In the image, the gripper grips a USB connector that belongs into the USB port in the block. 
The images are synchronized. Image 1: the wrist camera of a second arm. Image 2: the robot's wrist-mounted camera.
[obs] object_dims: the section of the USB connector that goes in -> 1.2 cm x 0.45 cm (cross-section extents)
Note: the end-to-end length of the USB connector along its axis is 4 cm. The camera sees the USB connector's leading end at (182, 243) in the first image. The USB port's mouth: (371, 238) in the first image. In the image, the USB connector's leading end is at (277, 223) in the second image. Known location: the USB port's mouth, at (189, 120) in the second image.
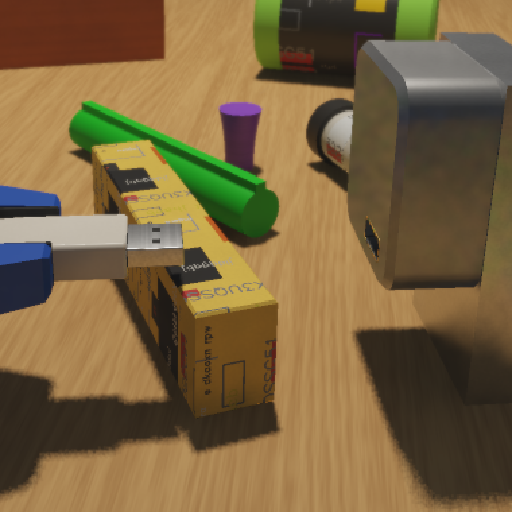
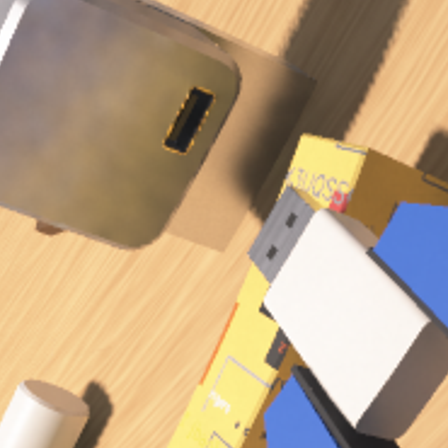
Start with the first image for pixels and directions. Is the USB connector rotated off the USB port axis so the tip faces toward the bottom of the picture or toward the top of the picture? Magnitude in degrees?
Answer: 0°
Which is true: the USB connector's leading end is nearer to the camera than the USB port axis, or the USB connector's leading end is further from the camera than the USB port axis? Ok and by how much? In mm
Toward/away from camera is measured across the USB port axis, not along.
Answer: 0 mm
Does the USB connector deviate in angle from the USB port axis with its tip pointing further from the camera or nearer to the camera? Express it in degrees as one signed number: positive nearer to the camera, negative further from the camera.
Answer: -1
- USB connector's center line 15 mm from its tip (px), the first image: (113, 246)
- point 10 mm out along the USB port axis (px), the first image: (328, 240)
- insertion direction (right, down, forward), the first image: [0.99, -0.01, 0.13]
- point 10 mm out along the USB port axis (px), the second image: (206, 140)
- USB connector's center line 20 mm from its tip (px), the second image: (338, 292)
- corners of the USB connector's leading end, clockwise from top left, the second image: (286, 183), (309, 192), (268, 262), (245, 253)
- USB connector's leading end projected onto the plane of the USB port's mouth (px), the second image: (189, 120)
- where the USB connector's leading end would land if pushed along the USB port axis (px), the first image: (371, 238)
